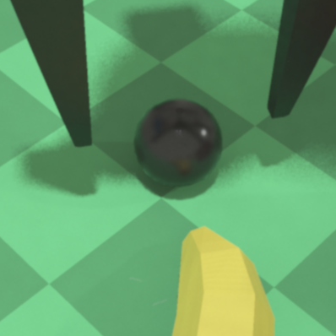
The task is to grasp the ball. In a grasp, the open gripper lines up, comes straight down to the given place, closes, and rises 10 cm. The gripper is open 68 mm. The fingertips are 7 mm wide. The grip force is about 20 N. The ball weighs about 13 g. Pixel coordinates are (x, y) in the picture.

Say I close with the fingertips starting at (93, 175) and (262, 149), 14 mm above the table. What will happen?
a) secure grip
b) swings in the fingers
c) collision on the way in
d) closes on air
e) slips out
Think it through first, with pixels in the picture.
Way in: clear.
The fingers overlap it by 21 mm from their tips.
Width at the pads: 33 mm
Once gripped, the pads press on it about 20° from head-on.
Weight: about 13 g
Center of mass: (178, 142), 7 mm horizontally from the middle of where it's gripped
The pads can hold that.
Answer: a
